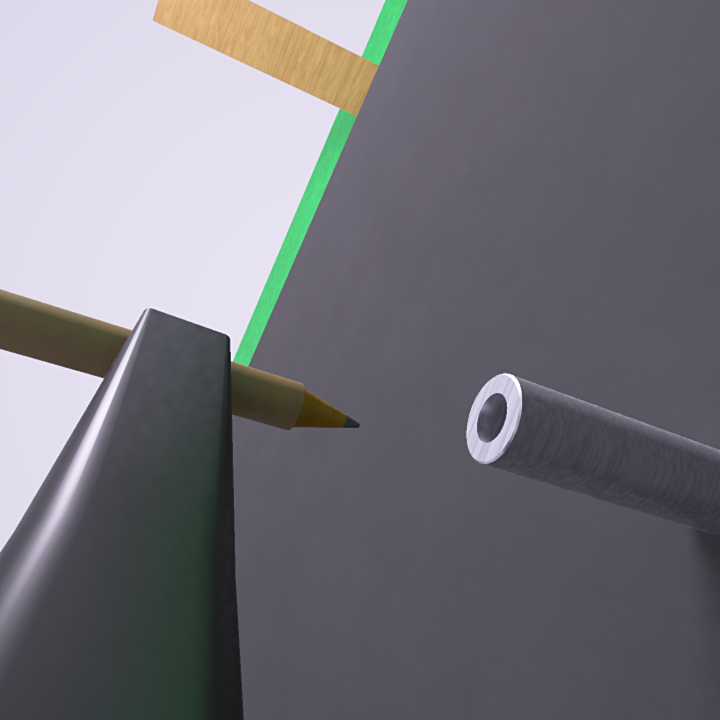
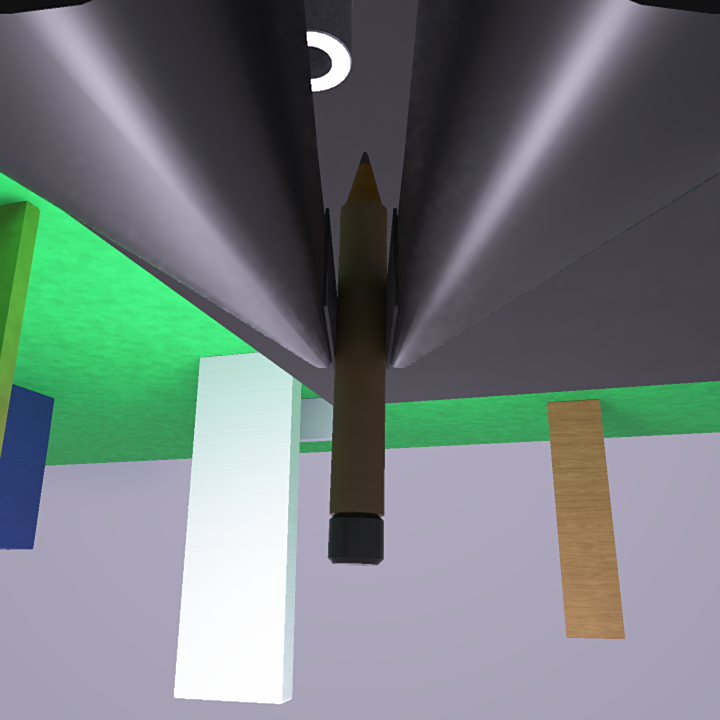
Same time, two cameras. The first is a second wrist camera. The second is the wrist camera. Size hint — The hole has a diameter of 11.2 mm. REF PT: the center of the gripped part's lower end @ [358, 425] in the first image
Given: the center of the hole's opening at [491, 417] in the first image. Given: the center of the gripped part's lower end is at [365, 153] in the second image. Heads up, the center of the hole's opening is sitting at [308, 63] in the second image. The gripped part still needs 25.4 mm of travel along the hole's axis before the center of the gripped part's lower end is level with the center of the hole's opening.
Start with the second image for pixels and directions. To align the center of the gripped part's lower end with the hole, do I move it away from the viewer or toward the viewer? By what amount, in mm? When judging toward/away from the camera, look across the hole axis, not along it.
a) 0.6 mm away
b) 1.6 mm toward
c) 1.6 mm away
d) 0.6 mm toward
c

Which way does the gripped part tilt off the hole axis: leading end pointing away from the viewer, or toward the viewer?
away

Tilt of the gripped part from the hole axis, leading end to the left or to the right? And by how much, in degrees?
right, 1°

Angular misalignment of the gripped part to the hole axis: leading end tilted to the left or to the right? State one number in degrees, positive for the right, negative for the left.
1
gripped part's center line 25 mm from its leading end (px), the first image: [248, 393]
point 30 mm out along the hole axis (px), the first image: [367, 376]
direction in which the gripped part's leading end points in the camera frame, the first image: [0.88, 0.30, 0.36]
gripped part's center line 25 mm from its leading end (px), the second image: [362, 253]
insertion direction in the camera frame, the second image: [0.00, -0.95, 0.30]
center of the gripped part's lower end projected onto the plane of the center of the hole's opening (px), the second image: [365, 59]
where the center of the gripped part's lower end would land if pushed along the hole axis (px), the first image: [459, 456]
